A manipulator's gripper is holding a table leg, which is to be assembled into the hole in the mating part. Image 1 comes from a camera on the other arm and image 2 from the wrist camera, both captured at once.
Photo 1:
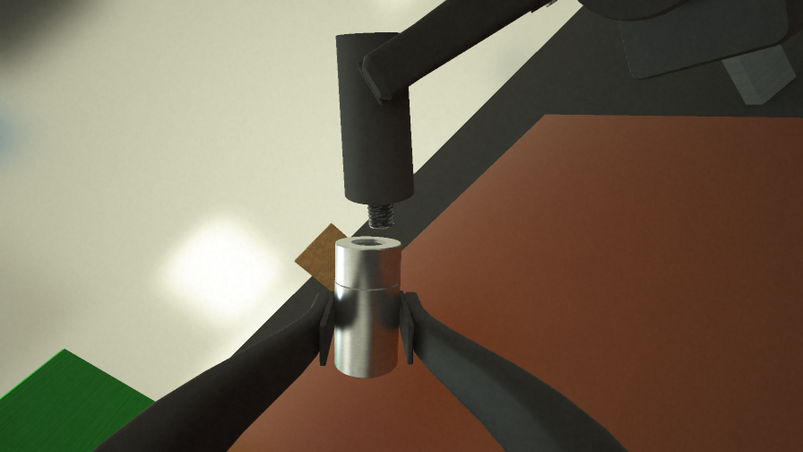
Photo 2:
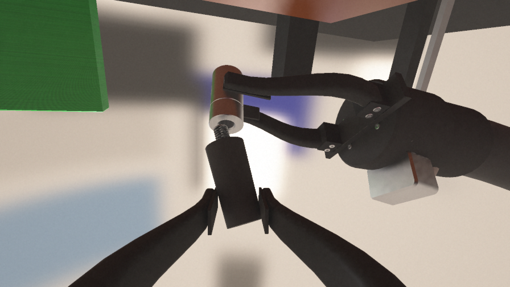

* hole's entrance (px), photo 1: (368, 242)
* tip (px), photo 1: (381, 224)
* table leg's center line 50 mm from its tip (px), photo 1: (373, 82)
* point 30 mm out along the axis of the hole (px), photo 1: (370, 159)
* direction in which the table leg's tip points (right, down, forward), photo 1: [0.03, 0.90, 0.44]
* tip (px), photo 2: (220, 127)
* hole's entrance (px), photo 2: (226, 125)
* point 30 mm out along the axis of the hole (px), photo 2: (225, 163)
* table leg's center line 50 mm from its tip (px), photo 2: (239, 201)
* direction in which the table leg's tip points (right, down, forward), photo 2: [-0.27, -0.91, 0.32]
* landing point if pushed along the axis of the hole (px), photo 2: (220, 120)
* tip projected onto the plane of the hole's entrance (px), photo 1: (381, 239)
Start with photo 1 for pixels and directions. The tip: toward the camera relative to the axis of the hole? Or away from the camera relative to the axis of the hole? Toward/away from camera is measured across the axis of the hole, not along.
away
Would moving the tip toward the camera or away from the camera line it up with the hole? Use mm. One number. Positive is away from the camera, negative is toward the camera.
-5.0
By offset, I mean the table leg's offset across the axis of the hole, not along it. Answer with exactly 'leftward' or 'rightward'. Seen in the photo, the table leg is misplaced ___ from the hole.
rightward
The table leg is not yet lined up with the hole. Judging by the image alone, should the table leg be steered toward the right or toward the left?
Toward the left
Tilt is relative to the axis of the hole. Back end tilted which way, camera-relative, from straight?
Toward the camera.
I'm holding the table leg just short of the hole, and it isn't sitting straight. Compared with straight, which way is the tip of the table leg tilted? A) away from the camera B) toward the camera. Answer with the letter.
A
